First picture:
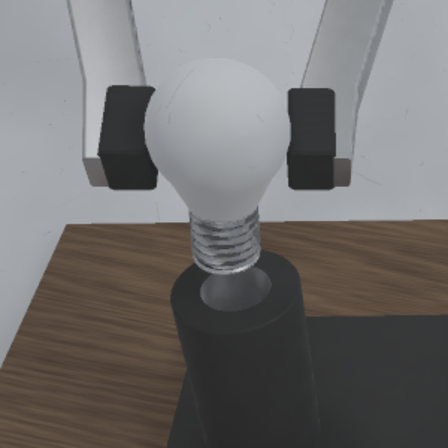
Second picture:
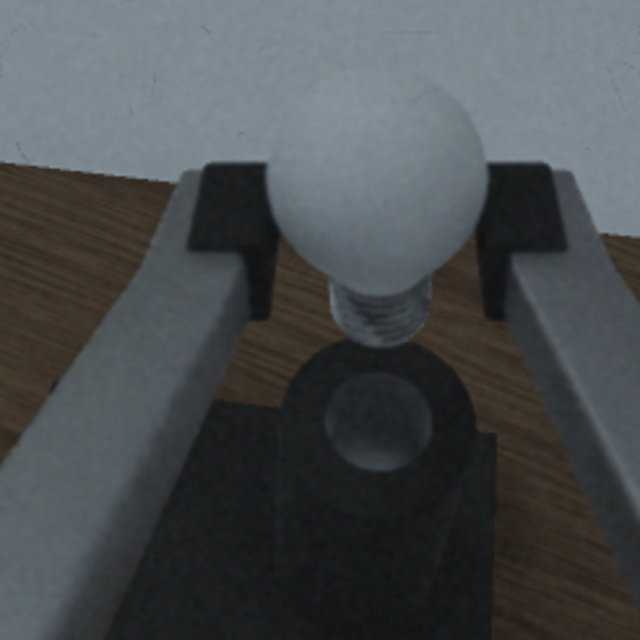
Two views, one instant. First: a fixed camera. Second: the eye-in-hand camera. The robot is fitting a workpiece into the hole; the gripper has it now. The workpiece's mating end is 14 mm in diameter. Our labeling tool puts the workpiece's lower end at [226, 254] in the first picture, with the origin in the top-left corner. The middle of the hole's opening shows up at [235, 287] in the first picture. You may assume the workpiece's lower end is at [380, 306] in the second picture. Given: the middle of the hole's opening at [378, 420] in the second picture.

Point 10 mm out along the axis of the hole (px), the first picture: [229, 253]
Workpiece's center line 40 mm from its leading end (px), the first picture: [215, 84]
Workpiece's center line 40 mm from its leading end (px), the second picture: [375, 124]
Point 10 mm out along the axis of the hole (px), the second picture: [384, 387]
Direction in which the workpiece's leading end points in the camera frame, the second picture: [0.02, 0.65, 0.76]
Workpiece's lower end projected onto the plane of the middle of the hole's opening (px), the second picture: [371, 365]
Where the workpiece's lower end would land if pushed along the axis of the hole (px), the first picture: [238, 314]
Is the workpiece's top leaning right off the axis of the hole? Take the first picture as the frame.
Yes
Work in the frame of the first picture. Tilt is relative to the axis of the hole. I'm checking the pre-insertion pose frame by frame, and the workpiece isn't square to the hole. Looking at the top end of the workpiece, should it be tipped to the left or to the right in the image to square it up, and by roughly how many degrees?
To the left, about 5°
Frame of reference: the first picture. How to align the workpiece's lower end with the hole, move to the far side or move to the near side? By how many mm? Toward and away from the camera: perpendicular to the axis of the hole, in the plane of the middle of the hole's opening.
Far side, 8.9 mm
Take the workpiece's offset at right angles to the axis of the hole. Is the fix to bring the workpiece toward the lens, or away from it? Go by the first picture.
Away from the lens, 8.9 mm.
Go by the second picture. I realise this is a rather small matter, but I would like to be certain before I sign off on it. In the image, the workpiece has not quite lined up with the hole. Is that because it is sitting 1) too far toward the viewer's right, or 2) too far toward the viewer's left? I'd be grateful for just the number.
2
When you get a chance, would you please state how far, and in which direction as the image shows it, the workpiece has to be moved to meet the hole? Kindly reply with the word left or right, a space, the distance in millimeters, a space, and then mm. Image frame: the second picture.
right 2.3 mm
